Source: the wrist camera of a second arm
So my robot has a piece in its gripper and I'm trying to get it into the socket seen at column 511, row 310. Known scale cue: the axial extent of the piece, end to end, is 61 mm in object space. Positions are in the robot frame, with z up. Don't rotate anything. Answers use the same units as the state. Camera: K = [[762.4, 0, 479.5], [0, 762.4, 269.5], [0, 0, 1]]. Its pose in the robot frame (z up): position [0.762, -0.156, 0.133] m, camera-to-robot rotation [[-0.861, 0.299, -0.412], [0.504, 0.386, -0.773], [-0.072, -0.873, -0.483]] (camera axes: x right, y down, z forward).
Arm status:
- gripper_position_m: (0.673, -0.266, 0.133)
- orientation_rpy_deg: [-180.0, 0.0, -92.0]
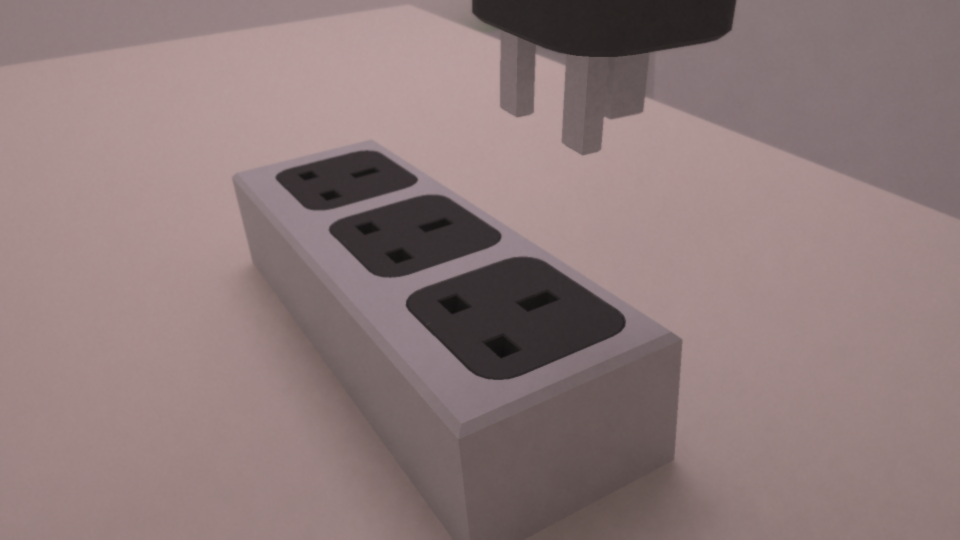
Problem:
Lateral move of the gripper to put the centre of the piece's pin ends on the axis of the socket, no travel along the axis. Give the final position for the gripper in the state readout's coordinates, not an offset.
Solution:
(0.682, -0.285, 0.133)

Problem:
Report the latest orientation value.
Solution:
[-180.0, 0.0, -92.0]
